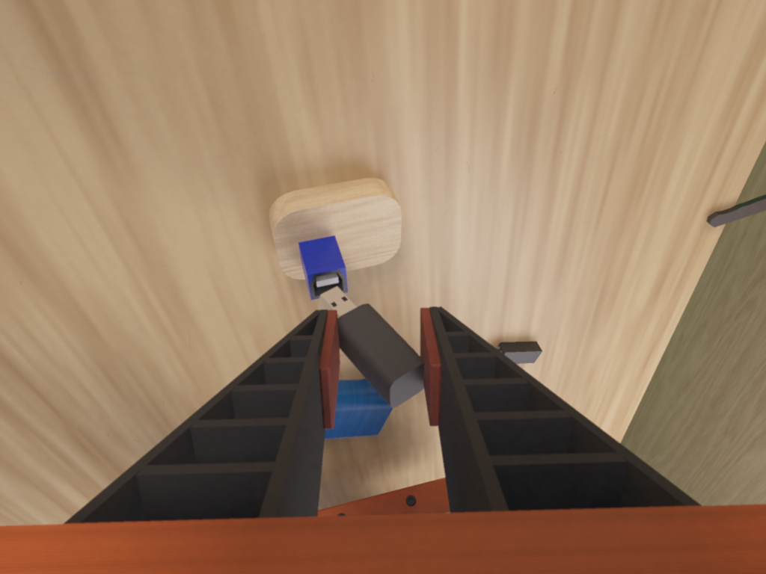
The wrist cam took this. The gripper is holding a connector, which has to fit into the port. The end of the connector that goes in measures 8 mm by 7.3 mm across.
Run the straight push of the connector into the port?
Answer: No. Tilt the connector's back end 20° left, pivoting on its leading end. Shift the connector 0.8 mm right and 1.3 mm closer to the camera. Then guide it straight in.

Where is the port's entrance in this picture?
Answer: (328, 284)

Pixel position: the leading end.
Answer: (329, 298)

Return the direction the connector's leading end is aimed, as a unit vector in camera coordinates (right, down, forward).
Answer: [-0.59, -0.57, 0.57]

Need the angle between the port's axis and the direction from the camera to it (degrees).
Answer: 46°

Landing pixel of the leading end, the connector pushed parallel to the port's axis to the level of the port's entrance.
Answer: (326, 287)

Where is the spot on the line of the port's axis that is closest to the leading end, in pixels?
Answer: (331, 294)
